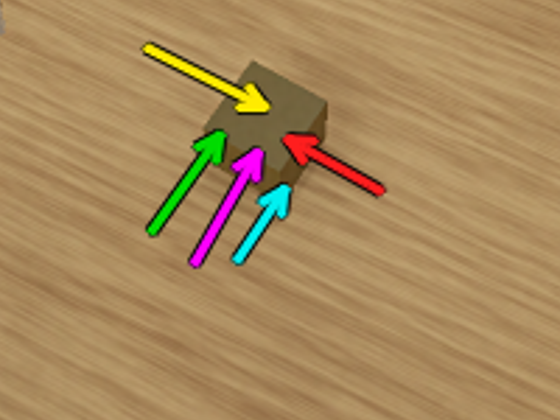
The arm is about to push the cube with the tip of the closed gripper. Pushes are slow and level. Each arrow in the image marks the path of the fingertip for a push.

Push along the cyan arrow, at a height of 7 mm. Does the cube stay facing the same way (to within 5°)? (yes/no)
no
